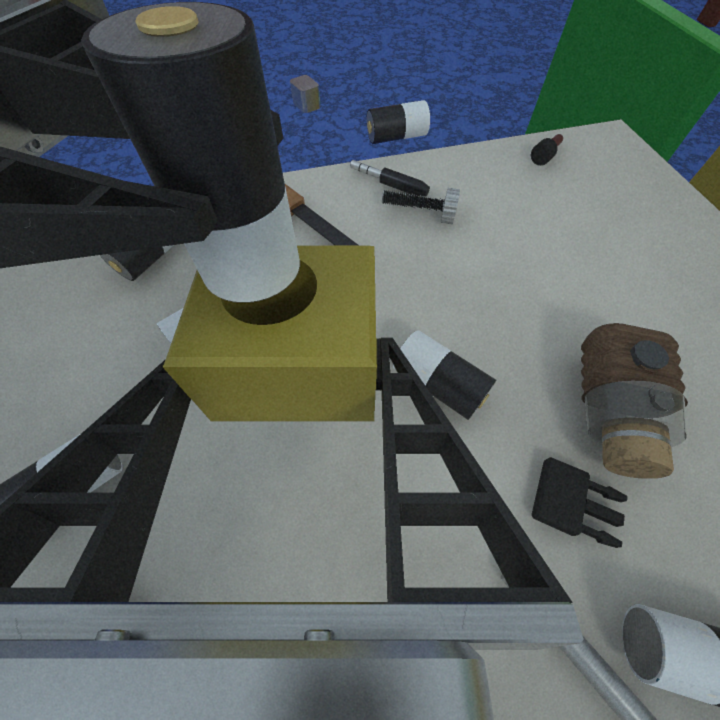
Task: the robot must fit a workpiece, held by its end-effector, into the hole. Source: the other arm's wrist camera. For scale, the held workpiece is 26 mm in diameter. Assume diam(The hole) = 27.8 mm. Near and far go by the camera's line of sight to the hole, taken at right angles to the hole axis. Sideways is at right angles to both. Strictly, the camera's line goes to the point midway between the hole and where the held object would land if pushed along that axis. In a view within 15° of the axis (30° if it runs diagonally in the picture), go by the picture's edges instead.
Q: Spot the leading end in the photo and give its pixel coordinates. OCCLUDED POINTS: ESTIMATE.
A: (251,266)
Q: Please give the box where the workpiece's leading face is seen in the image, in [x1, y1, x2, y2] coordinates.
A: [203, 235, 299, 302]
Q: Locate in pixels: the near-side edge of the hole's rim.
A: (281,322)
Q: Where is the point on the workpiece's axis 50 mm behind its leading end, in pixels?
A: (169,26)
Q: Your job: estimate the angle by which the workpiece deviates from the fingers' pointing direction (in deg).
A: 90°
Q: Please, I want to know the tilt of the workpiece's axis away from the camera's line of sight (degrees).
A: 49°
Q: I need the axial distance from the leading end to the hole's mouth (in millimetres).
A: 8.0 mm
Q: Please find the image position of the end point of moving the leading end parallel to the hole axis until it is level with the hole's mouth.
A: (259,287)
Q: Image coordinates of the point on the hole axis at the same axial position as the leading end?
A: (262,266)
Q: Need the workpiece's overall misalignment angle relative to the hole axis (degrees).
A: 0°
